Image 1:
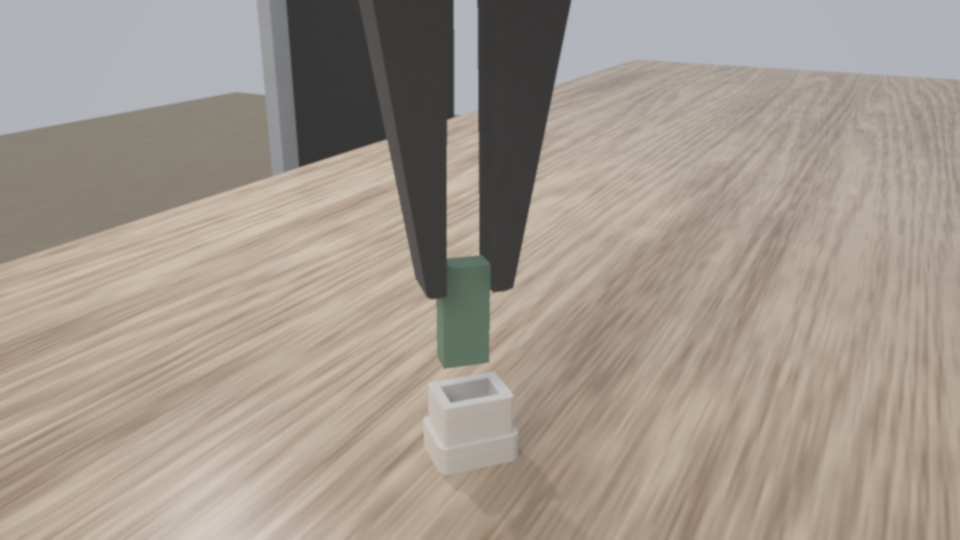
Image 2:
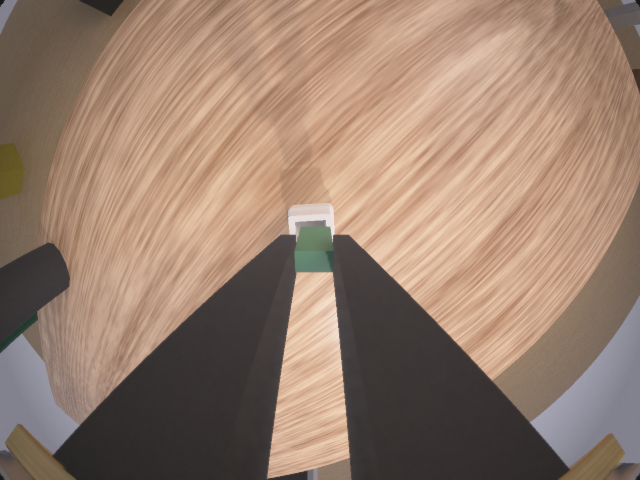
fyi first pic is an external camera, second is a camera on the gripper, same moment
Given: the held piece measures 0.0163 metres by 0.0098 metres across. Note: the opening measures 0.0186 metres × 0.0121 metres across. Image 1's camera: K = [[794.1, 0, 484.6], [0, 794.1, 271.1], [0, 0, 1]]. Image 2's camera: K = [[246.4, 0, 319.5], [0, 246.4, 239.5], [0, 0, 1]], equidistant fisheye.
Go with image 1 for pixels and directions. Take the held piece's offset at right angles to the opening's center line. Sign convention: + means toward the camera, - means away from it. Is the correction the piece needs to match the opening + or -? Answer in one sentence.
The correction is -.
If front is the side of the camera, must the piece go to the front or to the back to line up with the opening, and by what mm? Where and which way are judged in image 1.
To the back, 2 mm.
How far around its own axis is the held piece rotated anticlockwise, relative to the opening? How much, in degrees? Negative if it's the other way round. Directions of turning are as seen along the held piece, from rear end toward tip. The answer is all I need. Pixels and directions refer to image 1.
-3.4
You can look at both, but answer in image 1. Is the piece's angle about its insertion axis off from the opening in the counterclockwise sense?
No.
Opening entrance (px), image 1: (470, 389)
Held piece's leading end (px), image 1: (462, 359)
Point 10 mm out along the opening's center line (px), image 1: (470, 365)
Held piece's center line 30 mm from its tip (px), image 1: (462, 280)
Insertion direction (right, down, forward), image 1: [-0.01, 0.93, 0.36]
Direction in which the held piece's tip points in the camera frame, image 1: [-0.01, 0.93, 0.36]
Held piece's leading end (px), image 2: (315, 235)
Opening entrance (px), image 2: (310, 230)
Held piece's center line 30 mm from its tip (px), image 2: (314, 255)
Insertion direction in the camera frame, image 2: [0.00, -0.33, 0.95]
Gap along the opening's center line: 13 mm
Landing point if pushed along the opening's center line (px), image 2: (315, 228)
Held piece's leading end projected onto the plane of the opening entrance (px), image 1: (462, 393)
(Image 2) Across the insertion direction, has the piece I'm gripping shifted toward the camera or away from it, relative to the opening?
It has shifted toward the camera.
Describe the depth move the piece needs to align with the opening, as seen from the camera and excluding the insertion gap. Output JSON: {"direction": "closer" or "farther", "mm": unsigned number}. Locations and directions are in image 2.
{"direction": "farther", "mm": 2}
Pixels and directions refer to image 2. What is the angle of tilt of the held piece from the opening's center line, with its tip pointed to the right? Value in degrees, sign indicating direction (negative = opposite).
+0.1
